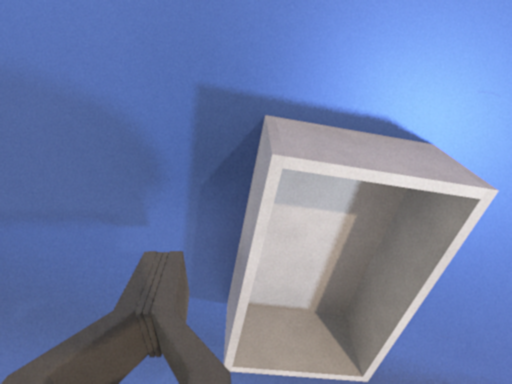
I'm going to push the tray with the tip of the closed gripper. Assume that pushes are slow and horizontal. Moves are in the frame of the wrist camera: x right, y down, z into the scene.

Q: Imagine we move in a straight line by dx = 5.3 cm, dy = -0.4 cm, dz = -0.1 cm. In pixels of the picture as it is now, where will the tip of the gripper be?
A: (301, 264)

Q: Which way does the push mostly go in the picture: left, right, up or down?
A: right

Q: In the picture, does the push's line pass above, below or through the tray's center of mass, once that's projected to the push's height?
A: Above it

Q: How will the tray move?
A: It slides, and turns clockwise by about 5° (seen from above).
